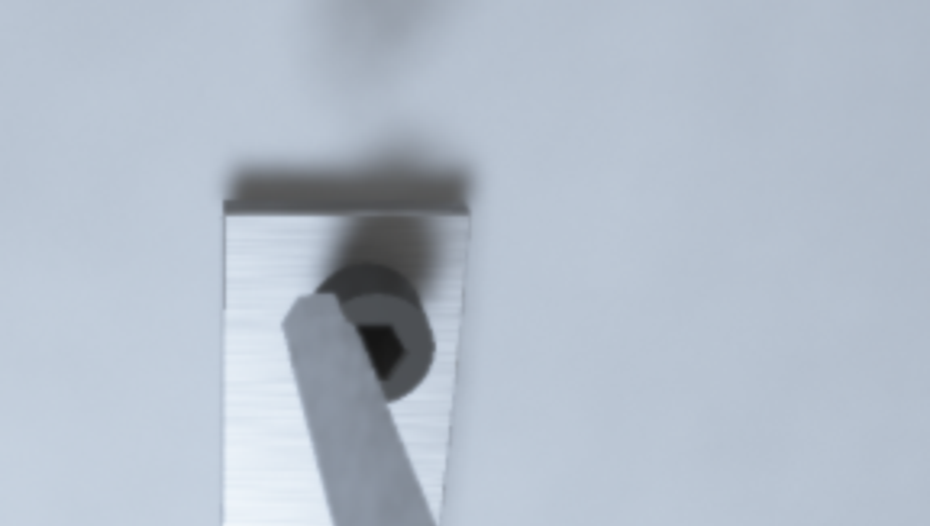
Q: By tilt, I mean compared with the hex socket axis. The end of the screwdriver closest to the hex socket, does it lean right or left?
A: It leans left.

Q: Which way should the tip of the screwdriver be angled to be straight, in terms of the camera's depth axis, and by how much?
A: Toward the camera, 2°

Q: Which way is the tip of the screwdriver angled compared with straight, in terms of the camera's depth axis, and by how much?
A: Away from the camera, 2°

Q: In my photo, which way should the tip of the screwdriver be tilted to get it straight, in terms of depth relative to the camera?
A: Toward the camera

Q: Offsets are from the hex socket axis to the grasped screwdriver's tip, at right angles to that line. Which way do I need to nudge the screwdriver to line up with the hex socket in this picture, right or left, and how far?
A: Right, 7.0 mm

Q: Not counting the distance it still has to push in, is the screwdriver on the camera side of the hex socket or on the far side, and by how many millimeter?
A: On the camera side, 13.4 mm.

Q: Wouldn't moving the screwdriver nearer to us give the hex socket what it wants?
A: No

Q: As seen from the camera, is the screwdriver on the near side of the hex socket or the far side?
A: near
